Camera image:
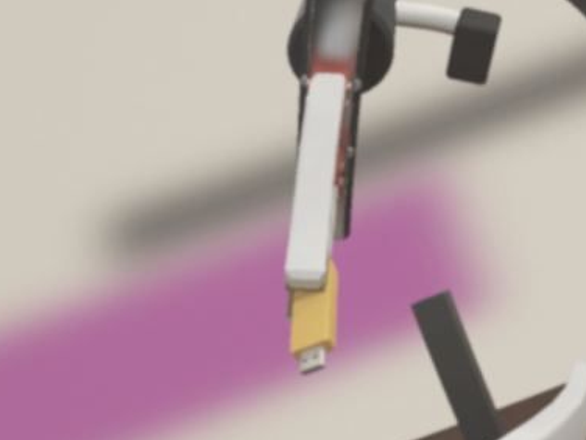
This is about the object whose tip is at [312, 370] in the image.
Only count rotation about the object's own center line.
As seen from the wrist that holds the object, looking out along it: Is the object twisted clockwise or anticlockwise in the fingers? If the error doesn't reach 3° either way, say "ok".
clockwise

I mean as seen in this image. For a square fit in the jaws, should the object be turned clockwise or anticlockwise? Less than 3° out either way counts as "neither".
clockwise
